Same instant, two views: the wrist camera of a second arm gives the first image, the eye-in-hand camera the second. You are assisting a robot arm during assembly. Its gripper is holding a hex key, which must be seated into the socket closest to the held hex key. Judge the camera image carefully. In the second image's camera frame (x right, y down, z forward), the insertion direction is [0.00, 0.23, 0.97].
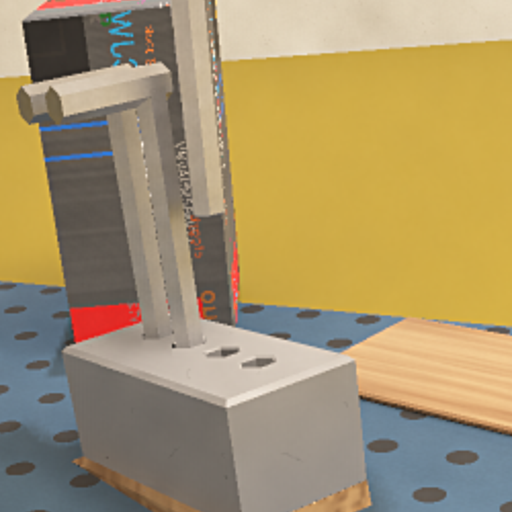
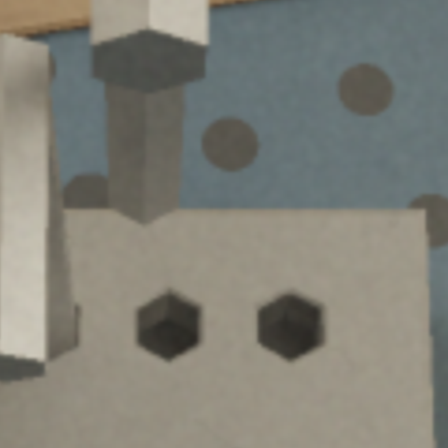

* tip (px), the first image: (209, 214)
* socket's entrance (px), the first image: (221, 351)
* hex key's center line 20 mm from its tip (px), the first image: (196, 92)
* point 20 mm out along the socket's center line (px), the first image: (205, 241)
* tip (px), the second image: (144, 191)
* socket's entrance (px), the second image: (167, 325)
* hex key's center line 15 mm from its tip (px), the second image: (144, 98)
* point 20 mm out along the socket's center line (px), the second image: (170, 243)
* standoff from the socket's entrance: 23.9 mm
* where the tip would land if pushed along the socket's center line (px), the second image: (144, 295)
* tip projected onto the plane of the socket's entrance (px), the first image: (227, 345)

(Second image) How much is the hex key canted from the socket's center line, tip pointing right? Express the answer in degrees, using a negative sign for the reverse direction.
0

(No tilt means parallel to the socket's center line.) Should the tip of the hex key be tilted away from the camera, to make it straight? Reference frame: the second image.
Yes

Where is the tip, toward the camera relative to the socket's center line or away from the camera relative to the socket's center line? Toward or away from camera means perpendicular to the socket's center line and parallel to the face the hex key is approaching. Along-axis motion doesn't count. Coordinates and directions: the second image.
away

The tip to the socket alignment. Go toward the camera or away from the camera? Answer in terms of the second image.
toward

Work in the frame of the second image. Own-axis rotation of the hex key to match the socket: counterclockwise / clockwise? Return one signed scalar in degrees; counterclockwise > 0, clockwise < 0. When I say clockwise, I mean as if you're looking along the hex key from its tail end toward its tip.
0

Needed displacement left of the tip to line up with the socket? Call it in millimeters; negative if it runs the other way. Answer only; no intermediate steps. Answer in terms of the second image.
-2.1

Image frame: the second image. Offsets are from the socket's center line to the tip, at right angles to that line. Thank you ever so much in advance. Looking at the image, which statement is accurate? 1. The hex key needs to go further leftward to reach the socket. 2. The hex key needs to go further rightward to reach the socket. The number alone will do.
2

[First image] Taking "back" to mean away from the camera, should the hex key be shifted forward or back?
forward

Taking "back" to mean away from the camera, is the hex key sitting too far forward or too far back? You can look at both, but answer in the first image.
too far back
